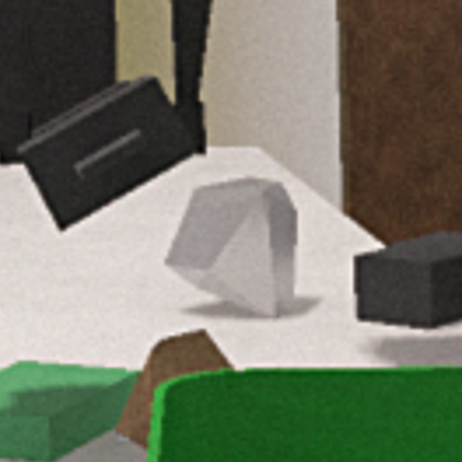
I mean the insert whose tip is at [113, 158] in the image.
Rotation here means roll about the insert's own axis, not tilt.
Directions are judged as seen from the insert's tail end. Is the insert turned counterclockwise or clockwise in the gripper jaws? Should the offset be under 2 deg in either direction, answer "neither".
clockwise
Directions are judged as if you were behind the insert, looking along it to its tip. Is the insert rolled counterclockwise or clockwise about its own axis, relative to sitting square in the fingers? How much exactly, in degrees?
clockwise, 27 deg
